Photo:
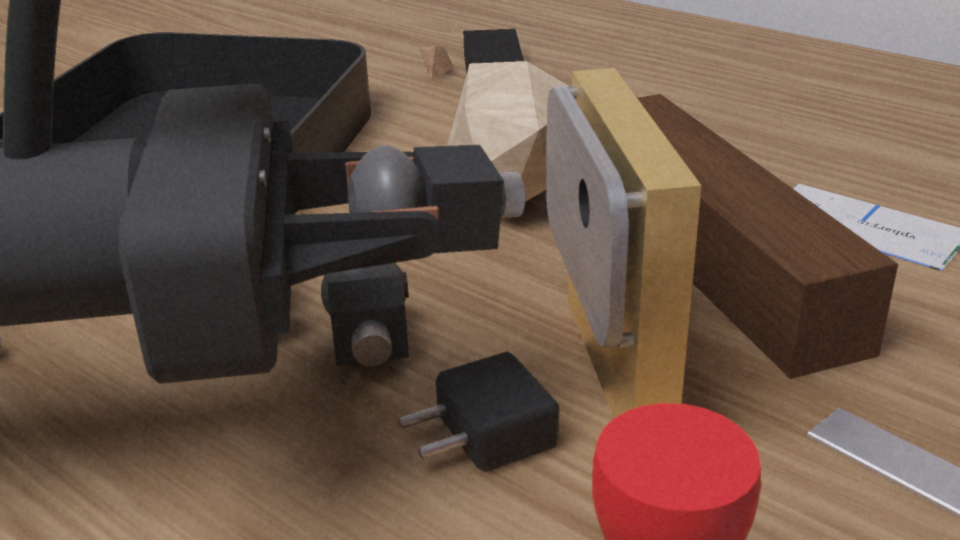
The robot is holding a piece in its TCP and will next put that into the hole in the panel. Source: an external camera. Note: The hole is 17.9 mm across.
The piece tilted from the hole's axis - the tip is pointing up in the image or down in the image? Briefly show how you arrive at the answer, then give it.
Tip at (518, 194)
50 mm back along its center line: (375, 202)
If it were straight, that would be at (374, 206)
The difference has a component of 4.2 px up in the image
At about 2.96 px/mm, that's 4.2 / 2.96 = 1.4 mm
Its back end leans asin(1.4 / 50) = 2° that way, so its tip points down in the image
=> down
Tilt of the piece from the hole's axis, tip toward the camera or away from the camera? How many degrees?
9° away
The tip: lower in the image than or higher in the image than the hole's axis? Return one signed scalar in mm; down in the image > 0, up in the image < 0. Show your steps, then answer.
Tip at (518, 194), hole at (584, 203)
Gap along the axis ≈ 24.1 mm
Pushed straight in, it lands at (586, 188)
Its miss has a component of 14.6 px up in the image
Scale that way ≈ 2.84 px/mm
Offset = 14.6 / 2.84 = 5.1 mm
=> -5.1
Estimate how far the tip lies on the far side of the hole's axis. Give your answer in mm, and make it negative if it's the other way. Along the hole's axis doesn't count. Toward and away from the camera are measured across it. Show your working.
Tip at (518, 194), hole at (584, 203)
Gap along the axis ≈ 24.1 mm
Pushed straight in, it lands at (586, 188)
Its miss has a component of 3.2 px toward the camera
Scale that way ≈ 0.6 px/mm
Offset = 3.2 / 0.6 = 5.3 mm
=> -5.3
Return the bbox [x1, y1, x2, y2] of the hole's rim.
[578, 178, 589, 228]
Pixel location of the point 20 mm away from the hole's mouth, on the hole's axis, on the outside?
(528, 208)
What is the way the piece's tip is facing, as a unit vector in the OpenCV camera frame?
[0.96, -0.07, 0.26]
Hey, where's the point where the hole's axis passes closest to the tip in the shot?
(517, 209)
